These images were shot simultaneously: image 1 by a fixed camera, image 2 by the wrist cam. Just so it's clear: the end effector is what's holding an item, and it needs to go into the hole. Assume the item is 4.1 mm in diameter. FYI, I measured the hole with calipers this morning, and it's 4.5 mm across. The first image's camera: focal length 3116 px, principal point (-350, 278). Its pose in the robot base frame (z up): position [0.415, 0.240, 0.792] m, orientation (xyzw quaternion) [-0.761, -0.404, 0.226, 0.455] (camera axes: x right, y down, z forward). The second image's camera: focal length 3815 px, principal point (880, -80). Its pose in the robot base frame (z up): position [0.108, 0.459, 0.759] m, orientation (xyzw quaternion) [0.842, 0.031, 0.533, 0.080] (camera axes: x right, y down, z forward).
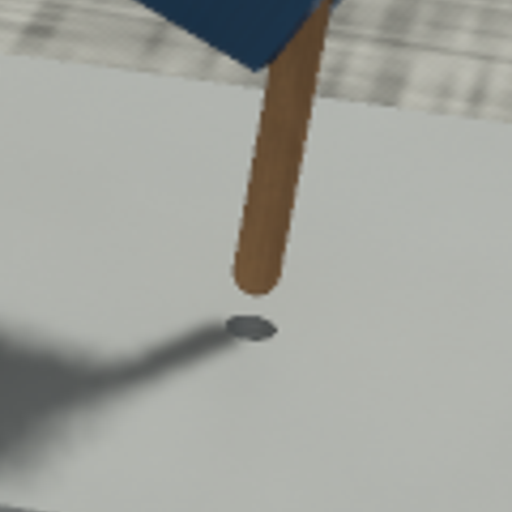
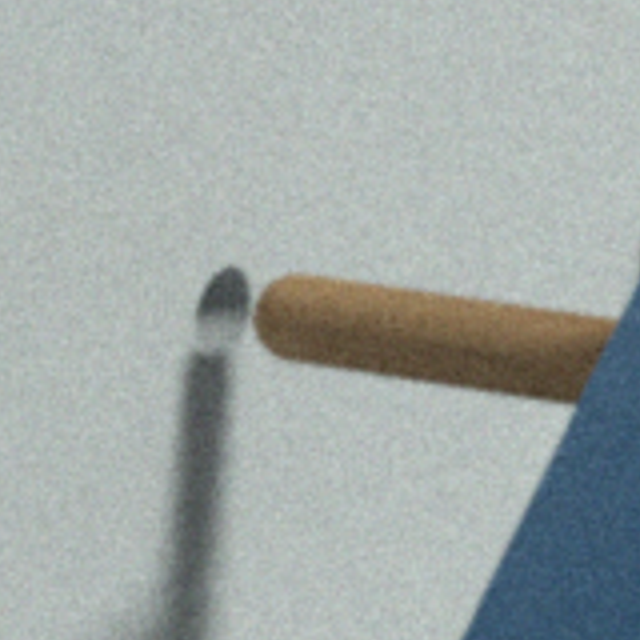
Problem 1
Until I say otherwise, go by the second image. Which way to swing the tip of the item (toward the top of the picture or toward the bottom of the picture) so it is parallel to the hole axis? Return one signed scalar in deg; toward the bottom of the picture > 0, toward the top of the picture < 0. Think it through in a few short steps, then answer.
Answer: Tip at (261, 312)
10 mm back along its center line: (442, 339)
If it were straight, that would be at (443, 359)
The difference has a component of 18.5 px toward the top of the picture
At about 22.3 px/mm, that's 18.5 / 22.3 = 0.8 mm
Its tail end leans asin(0.8 / 10) = 5° that way, so its tip points toward the bottom of the picture
Answer: -5
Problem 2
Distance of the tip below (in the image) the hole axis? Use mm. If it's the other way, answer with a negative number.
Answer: -0.5
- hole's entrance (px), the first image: (250, 327)
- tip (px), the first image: (252, 293)
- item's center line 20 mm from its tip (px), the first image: (292, 76)
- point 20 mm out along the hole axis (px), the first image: (278, 118)
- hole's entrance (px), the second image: (222, 313)
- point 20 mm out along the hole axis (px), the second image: (589, 407)
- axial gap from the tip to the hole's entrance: 2.7 mm
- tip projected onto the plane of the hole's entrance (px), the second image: (213, 299)
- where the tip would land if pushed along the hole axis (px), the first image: (249, 320)
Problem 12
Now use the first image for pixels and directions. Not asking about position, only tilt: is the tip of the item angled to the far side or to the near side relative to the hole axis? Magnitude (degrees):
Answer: near side, 5°
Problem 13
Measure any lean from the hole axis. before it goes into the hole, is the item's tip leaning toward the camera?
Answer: yes
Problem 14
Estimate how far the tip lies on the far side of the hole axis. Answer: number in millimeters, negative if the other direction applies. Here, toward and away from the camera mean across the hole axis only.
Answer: 1.2
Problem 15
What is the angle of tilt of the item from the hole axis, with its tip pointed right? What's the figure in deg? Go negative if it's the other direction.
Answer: -3
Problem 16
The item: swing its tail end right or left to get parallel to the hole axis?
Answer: left
